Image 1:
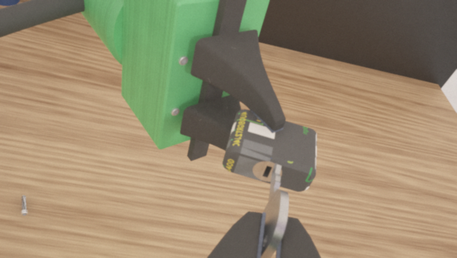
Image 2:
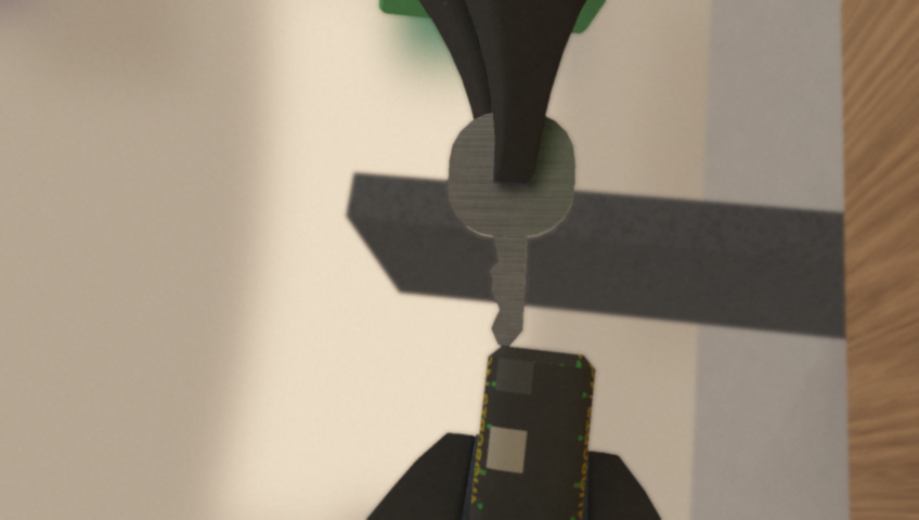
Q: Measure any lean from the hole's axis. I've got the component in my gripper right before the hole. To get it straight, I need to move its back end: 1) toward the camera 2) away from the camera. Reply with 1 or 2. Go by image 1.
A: 2

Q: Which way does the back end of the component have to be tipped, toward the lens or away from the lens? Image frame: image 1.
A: Away from the lens

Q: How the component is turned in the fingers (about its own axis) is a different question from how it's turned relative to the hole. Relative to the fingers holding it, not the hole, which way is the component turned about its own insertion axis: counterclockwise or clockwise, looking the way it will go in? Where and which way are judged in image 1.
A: Clockwise

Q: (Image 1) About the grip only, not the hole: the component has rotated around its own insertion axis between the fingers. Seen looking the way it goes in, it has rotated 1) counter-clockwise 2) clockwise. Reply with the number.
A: 2

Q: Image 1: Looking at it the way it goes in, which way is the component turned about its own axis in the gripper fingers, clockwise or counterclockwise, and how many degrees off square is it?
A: 17° clockwise

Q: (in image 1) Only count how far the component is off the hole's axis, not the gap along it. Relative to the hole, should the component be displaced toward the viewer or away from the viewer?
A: Away from the viewer

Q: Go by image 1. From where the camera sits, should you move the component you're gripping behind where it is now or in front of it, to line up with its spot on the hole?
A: Behind

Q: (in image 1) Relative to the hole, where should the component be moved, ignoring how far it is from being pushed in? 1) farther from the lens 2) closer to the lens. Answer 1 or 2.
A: 1

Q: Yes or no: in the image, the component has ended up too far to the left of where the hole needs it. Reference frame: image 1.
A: No
